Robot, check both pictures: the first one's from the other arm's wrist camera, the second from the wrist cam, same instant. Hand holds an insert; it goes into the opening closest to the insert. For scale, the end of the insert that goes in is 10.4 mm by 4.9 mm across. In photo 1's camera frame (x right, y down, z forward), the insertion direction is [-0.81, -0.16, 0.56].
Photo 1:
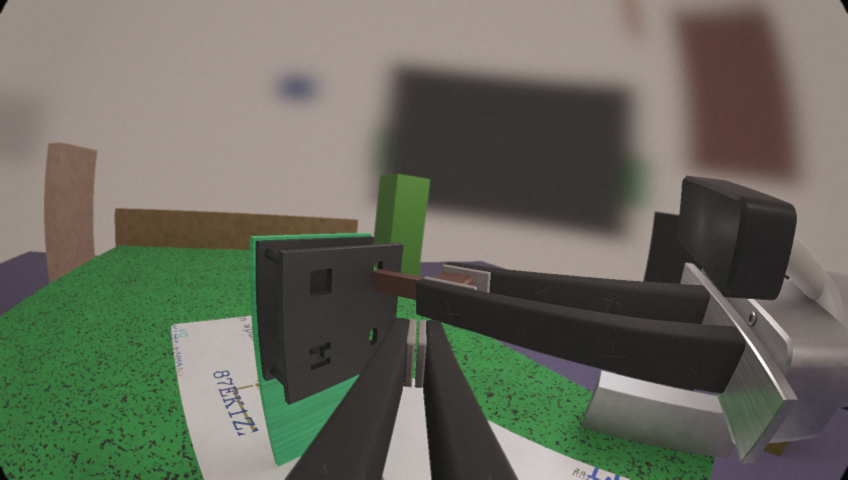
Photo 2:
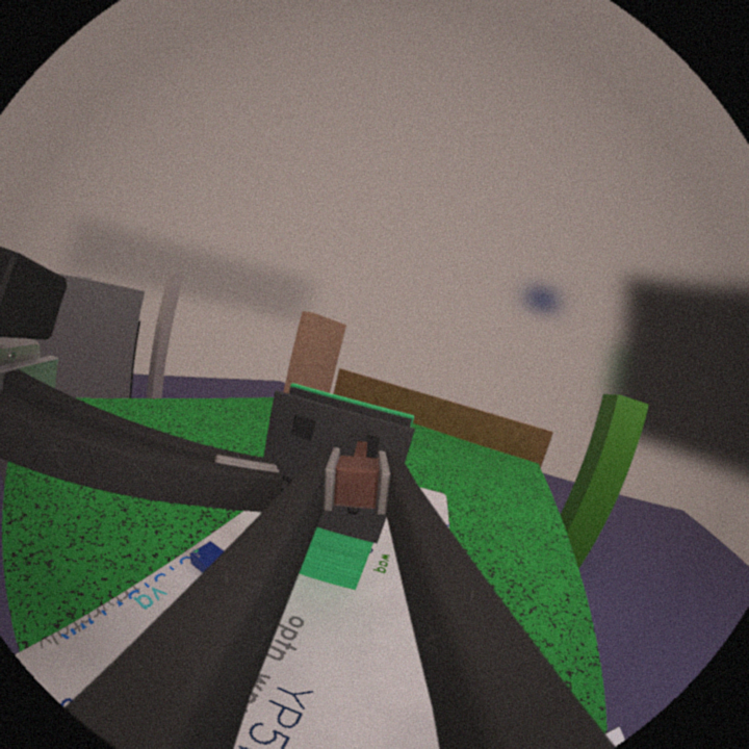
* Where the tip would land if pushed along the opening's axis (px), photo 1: (372, 278)
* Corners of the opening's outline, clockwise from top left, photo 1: (375, 262), (383, 261), (381, 282), (373, 284)
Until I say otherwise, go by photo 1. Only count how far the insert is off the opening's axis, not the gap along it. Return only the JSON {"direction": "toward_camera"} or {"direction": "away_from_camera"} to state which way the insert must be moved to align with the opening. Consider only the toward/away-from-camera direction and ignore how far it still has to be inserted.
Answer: {"direction": "away_from_camera"}
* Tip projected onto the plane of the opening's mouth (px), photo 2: (362, 450)
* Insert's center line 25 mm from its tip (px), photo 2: (359, 465)
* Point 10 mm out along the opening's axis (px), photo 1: (392, 277)
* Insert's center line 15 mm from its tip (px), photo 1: (398, 284)
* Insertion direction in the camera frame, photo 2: [0.10, -0.06, 0.99]
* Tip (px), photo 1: (375, 279)
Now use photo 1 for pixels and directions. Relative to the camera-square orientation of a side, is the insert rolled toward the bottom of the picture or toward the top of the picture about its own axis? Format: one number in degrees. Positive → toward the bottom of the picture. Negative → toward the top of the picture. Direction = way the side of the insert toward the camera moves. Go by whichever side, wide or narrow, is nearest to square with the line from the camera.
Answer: 26
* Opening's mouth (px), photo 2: (370, 447)
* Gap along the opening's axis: 1.7 mm
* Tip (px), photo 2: (361, 451)
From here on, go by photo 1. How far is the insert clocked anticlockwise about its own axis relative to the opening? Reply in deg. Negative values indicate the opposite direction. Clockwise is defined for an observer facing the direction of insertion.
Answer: 10
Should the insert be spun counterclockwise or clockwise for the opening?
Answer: Clockwise
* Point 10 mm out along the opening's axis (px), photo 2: (369, 453)
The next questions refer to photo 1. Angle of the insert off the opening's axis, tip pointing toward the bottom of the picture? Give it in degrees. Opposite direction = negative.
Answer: 6
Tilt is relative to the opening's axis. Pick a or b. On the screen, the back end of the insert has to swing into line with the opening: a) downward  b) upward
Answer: a
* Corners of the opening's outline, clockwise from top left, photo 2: (367, 435), (379, 438), (373, 459), (362, 456)
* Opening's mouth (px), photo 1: (378, 273)
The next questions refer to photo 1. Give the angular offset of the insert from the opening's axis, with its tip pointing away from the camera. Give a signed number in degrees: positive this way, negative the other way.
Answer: -1
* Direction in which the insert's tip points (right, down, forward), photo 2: [0.03, 0.01, 1.00]
